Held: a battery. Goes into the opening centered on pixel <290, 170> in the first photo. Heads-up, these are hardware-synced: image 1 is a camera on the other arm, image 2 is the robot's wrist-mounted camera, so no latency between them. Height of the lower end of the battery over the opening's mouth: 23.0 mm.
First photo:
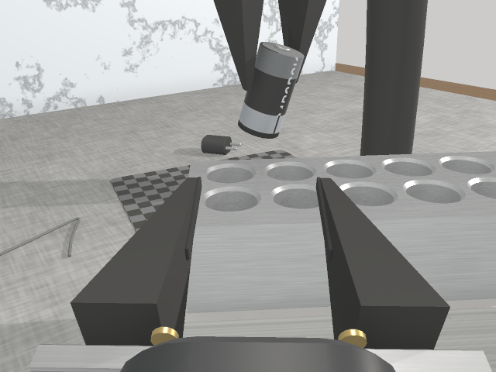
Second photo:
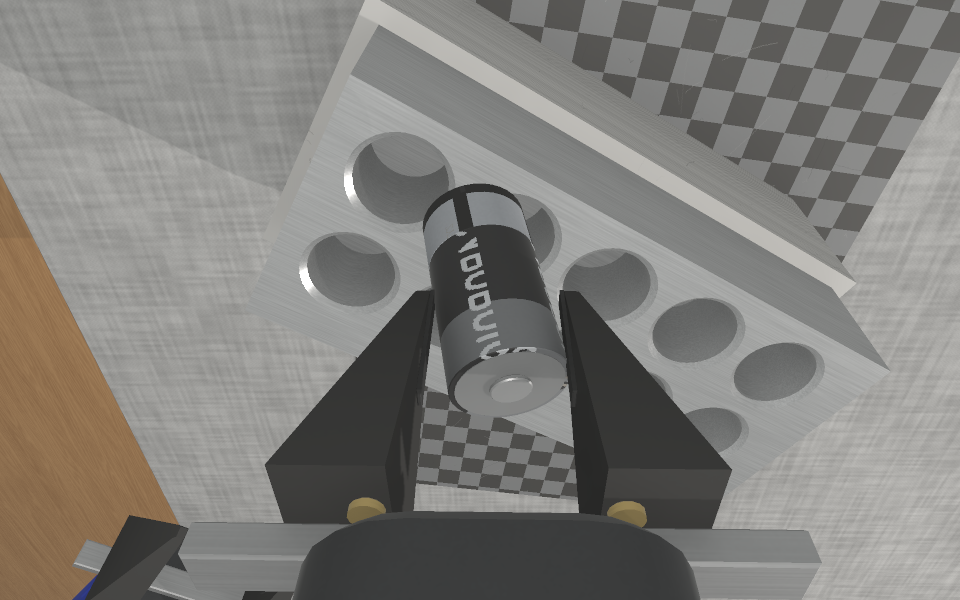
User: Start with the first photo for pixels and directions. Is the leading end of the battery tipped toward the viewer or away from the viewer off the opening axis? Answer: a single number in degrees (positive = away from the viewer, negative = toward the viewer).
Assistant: 4
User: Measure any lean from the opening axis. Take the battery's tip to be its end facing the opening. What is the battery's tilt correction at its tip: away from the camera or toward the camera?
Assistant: The tip needs 4° toward the camera.
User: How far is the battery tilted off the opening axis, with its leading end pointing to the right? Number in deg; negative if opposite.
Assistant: -16
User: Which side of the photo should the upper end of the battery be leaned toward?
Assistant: The left.
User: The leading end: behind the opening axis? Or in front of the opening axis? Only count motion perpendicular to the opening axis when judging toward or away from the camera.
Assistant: behind
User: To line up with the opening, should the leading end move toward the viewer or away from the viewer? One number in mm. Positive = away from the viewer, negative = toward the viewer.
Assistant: -10
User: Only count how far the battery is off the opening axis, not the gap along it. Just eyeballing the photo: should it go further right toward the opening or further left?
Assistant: It should go further right.
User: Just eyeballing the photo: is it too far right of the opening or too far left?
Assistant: It's too far left.
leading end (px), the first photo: (258, 129)
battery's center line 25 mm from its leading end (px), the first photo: (269, 90)
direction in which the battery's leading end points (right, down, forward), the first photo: [-0.26, 0.85, 0.46]
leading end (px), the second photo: (473, 222)
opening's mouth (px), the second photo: (508, 240)
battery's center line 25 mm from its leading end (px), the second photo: (489, 295)
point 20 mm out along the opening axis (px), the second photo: (509, 278)
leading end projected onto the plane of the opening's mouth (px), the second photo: (475, 181)
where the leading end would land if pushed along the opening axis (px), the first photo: (258, 164)
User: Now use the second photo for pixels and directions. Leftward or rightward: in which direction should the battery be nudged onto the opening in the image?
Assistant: Rightward
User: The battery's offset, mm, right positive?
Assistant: -10 mm
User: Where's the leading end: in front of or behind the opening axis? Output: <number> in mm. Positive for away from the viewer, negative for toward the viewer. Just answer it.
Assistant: -20
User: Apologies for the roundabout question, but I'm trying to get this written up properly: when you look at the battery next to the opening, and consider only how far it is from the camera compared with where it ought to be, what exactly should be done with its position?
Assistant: Move it farther from the camera
